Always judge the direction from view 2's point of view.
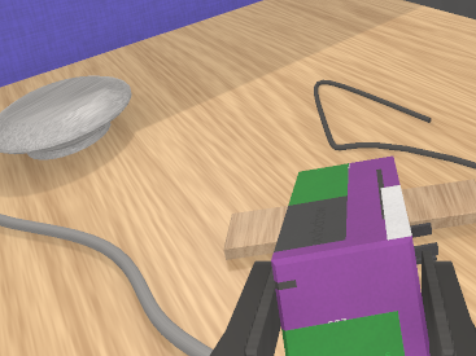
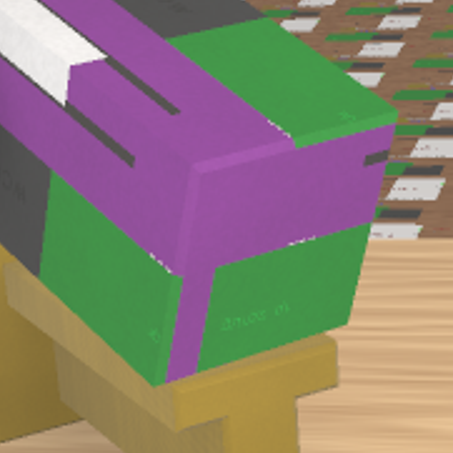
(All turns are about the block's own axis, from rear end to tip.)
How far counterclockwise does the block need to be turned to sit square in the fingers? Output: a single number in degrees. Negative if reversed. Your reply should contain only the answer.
9
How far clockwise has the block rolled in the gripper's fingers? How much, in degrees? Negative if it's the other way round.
9
